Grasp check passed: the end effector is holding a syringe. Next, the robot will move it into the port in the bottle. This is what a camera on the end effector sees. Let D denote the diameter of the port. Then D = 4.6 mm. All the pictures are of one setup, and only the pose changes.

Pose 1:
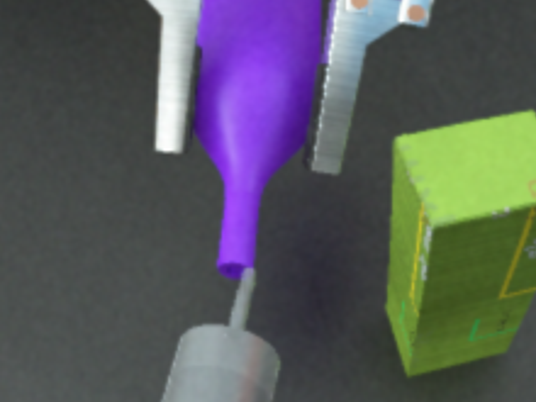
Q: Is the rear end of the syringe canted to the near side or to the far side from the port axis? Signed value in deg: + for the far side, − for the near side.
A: -10
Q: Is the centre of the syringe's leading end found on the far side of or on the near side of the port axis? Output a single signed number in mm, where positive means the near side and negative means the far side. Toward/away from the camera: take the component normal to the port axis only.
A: 8
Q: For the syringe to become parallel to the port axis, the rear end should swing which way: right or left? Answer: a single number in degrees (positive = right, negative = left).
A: 7
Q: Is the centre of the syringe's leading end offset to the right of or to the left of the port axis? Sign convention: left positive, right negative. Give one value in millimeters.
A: -4

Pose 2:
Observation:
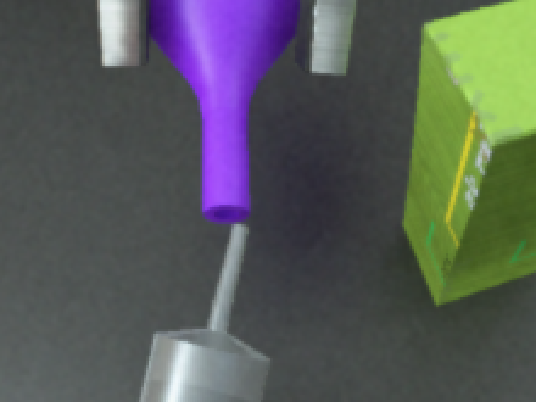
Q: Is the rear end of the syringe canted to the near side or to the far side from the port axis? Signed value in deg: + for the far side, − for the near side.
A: 14
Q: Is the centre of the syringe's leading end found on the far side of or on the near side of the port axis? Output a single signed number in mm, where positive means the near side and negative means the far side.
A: 0
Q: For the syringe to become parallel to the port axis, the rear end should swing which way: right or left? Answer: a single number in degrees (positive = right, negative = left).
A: 14
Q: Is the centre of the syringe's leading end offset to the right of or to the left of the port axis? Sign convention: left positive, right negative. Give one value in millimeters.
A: -3

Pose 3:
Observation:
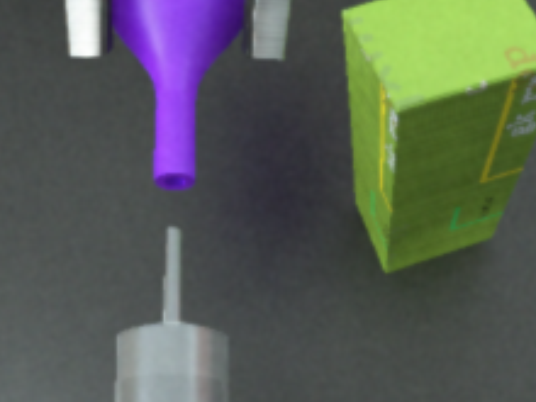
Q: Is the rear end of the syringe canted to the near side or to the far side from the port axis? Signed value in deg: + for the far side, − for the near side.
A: 0
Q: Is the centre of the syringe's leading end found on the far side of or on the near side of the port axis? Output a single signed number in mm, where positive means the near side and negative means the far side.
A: 0
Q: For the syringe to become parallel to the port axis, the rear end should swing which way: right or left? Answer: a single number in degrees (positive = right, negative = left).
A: 0
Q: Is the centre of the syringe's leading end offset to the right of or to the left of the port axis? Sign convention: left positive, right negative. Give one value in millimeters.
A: 0
